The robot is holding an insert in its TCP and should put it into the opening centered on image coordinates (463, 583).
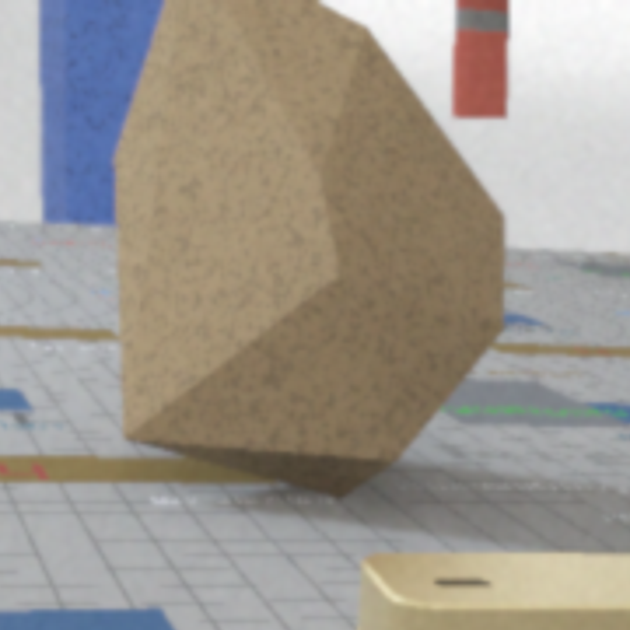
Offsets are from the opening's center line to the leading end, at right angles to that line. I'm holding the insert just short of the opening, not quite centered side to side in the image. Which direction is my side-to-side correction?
Rightward.
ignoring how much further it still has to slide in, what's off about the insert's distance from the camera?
it's too far
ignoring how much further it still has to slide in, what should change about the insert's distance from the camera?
make it closer
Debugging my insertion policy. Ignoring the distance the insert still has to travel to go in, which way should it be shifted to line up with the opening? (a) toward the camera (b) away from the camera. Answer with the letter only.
a
